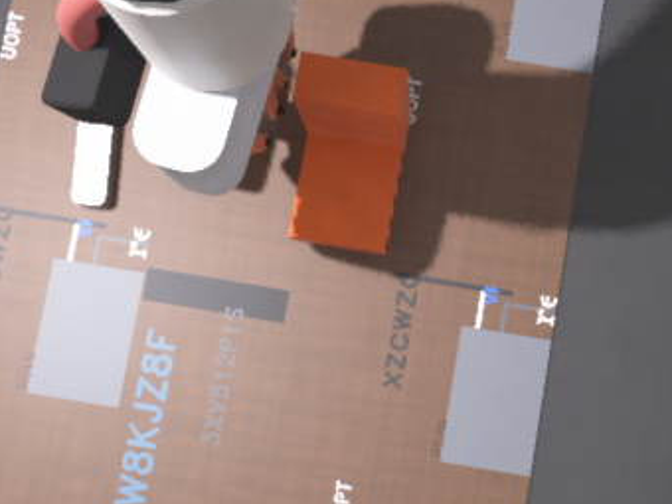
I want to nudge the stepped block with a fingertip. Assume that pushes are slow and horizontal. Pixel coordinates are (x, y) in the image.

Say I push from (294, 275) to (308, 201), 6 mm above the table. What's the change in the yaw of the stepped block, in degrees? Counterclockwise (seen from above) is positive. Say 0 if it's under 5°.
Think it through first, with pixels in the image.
In the image, it goes mostly up.
The center of mass is at (353, 131). Projected to the push's height, it's at (356, 142).
The push's line passes left of the center of mass.
Pushing up, left of the center of mass, turns it clockwise.
Answer: -10
